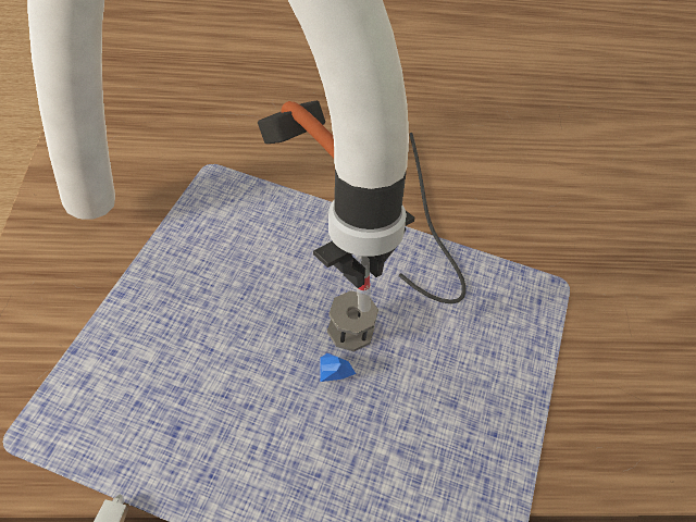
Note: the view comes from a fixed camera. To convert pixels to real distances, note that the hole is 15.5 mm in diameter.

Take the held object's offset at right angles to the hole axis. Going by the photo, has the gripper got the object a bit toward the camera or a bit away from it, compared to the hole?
A bit toward the camera, 9 mm.
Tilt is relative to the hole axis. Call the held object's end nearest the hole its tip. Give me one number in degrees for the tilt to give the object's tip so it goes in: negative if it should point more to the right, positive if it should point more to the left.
+7°
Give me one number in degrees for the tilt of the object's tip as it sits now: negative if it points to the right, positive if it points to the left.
-7°
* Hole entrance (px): [354, 312]
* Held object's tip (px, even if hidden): [364, 307]
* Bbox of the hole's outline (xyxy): [347, 306, 361, 318]
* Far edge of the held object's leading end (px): [365, 302]
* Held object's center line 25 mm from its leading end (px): [363, 293]
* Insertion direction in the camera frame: [-0.08, 0.60, 0.80]
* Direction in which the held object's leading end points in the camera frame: [0.05, 0.61, 0.79]
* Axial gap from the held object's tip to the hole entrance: 28 mm
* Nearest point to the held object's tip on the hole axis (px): [356, 298]
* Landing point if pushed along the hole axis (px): [361, 321]
